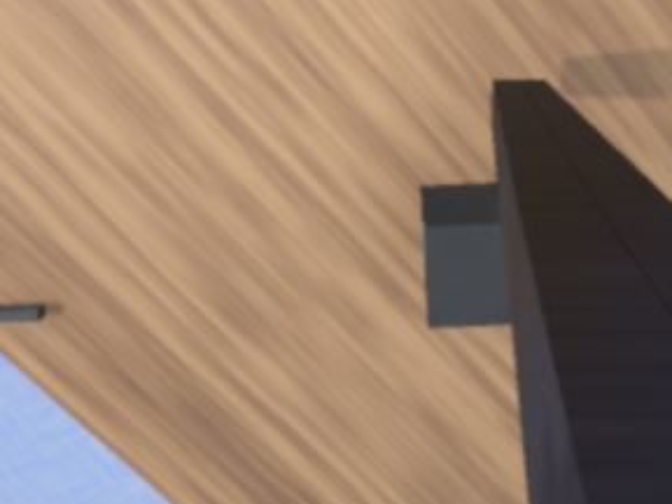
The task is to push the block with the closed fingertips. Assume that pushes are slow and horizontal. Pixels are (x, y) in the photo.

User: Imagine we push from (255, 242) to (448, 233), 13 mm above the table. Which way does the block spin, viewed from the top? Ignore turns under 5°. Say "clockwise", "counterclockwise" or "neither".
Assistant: clockwise
